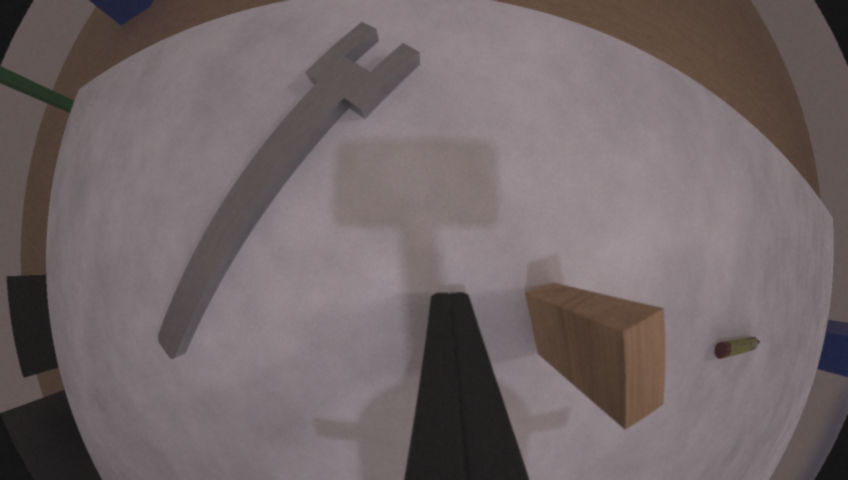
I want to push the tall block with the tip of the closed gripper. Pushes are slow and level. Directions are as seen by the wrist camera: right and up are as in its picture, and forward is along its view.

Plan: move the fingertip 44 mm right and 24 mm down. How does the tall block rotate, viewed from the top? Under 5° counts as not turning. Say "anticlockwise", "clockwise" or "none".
anticlockwise

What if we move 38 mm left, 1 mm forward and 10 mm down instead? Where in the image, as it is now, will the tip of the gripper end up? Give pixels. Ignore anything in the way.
(350, 320)
